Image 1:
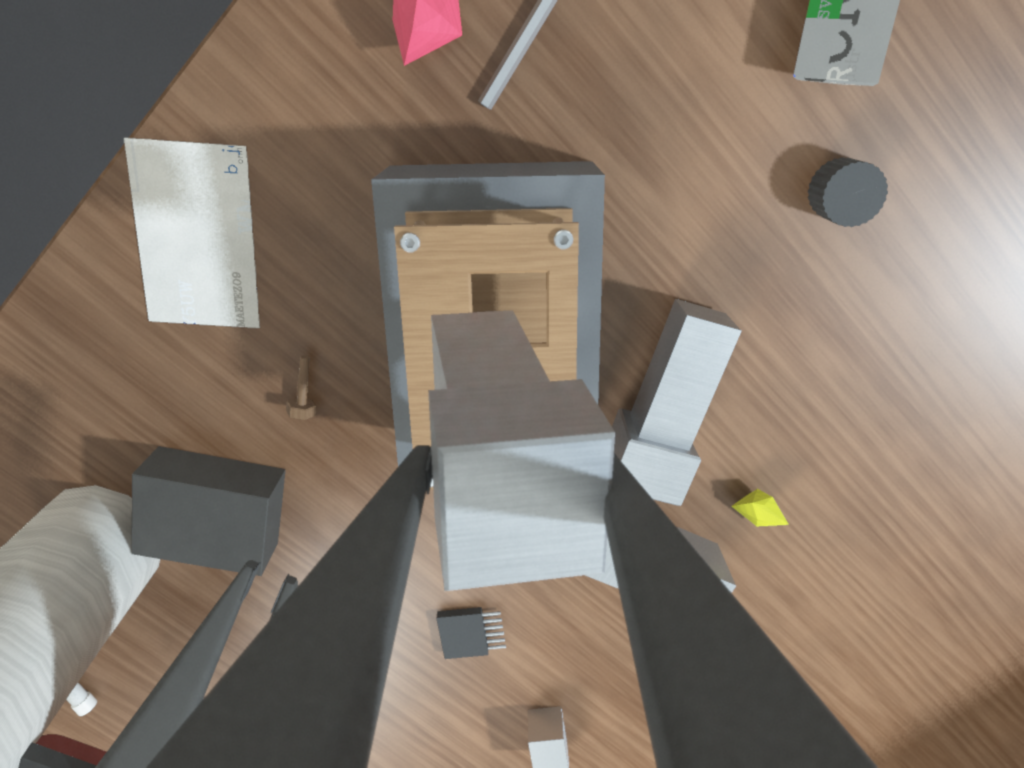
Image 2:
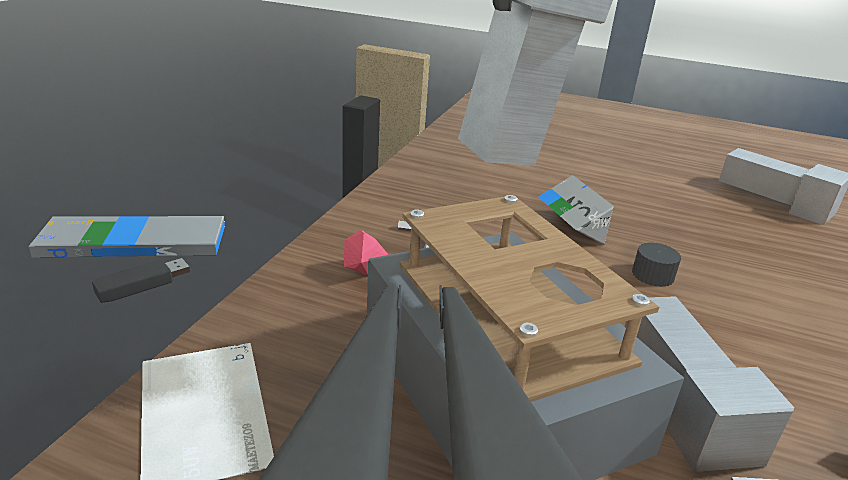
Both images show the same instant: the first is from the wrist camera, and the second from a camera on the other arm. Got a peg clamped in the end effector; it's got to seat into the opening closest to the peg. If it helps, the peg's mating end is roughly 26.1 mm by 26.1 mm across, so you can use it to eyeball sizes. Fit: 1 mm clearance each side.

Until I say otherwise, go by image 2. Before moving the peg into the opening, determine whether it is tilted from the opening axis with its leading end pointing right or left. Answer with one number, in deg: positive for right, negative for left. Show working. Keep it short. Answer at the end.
Leading end at (495, 152)
50 mm back along its center line: (531, 40)
If it were straight, that would be at (510, 38)
The difference has a component of 20.3 px right
At about 2.44 px/mm, that's 20.3 / 2.44 = 8.3 mm
Its tail end leans asin(8.3 / 50) = 10° that way, so its leading end points left
Final answer: -10
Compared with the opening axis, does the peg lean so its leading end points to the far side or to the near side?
near side
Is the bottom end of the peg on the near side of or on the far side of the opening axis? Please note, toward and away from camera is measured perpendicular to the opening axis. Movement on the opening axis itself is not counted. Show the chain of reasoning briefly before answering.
Image 2: leading end at (495, 152), opening at (505, 229)
Image 1: leading end at (473, 350), opening at (509, 310)
Let g be the gap along the axis, d the offset away from image 2's camera, and s the offset to the right in image 2
s ≈ -9.3 mm
In image 2 it looks 33.8 mm out along the axis: 0.88 g + 0.47 d + 0.01 s = 33.8
In image 1 it looks 13.2 mm out along the axis: 0.3 g - 0.8 d + 0.52 s = 13.2
Solving: g = 42.1 mm, d = -6.8 mm
Final answer: near side
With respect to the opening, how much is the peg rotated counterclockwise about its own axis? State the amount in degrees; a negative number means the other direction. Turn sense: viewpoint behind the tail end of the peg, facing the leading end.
-1
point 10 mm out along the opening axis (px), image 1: (509, 318)
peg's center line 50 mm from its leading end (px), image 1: (496, 423)
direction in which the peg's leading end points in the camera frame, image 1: [-0.17, -0.42, 0.89]
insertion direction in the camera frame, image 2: [-0.06, 0.87, 0.49]
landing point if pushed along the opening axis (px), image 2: (485, 233)
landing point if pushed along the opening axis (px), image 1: (478, 311)
